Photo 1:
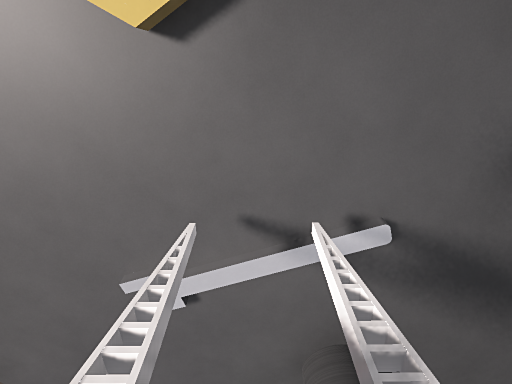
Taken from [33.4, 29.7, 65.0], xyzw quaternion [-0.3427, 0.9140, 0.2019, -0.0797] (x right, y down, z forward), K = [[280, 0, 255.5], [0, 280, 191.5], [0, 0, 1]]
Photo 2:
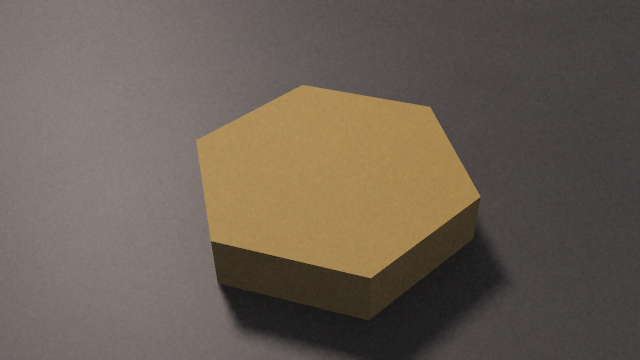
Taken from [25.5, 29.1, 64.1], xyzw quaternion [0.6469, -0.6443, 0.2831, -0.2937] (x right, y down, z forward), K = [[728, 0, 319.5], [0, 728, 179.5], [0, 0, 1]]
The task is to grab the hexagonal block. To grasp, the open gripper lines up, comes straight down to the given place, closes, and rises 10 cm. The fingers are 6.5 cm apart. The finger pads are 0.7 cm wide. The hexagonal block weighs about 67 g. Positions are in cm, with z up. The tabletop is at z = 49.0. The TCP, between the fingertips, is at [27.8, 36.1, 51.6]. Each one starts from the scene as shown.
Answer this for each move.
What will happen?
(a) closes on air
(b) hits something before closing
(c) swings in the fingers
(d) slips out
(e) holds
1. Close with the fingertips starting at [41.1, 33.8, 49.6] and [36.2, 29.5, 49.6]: d
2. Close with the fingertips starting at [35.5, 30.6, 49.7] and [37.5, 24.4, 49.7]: a
